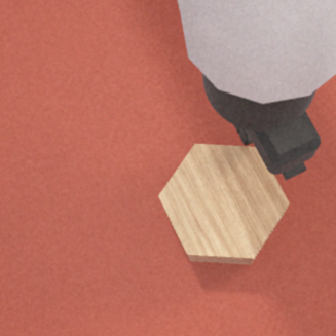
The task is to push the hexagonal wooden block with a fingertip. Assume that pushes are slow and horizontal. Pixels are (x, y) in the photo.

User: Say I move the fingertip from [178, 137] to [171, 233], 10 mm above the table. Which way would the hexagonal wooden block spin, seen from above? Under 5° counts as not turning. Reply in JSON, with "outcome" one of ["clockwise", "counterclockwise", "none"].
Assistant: {"outcome": "counterclockwise"}
